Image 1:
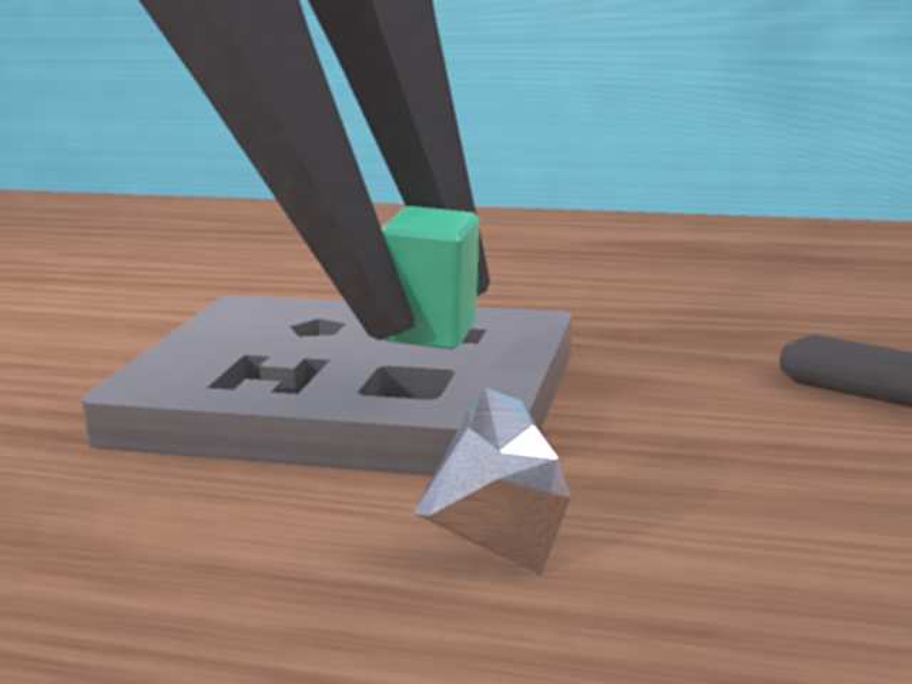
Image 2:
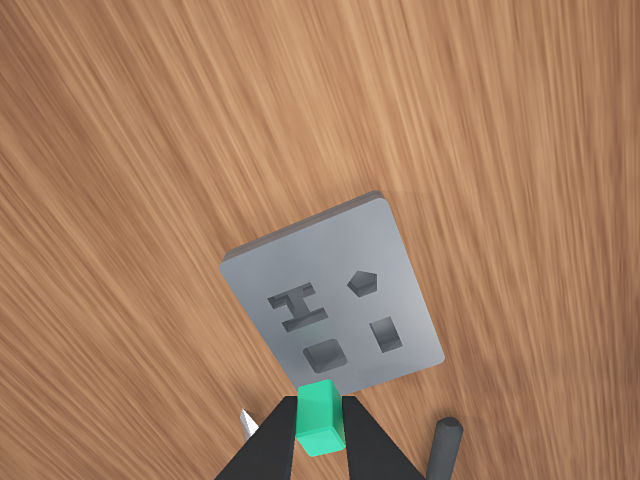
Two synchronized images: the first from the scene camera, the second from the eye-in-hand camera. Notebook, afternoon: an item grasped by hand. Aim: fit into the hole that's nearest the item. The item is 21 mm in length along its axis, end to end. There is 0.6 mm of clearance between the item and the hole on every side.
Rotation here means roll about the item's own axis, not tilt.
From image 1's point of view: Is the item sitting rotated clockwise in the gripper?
no
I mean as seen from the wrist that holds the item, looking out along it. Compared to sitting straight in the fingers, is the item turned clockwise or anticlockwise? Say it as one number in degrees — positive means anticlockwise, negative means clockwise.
+22
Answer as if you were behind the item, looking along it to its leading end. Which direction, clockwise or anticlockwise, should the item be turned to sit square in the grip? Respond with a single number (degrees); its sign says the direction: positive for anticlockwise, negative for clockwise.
-22
